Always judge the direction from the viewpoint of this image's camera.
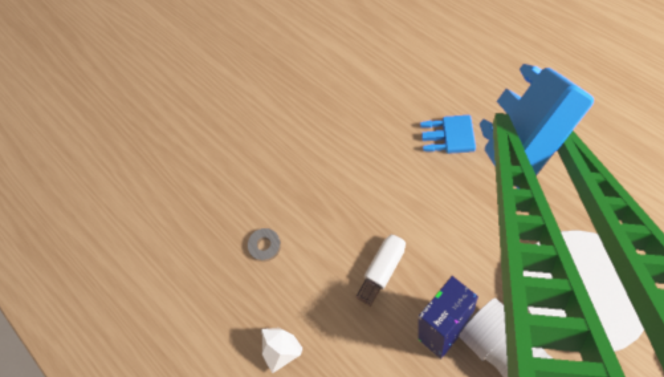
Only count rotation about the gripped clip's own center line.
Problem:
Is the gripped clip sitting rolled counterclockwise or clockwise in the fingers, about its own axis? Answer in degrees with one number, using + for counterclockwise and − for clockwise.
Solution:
-26

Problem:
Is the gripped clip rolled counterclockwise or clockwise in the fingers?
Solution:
clockwise

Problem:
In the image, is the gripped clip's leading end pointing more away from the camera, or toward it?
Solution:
away
